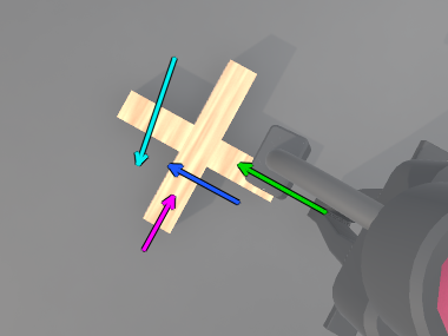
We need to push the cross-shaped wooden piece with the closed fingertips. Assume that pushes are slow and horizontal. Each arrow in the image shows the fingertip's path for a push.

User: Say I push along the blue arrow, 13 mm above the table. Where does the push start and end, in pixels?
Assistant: From (237, 202) to (170, 166)

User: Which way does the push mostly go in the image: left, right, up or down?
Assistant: left

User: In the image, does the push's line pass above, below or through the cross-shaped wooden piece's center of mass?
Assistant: Below it

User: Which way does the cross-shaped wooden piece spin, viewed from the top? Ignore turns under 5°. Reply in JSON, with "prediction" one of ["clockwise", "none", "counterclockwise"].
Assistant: {"prediction": "clockwise"}
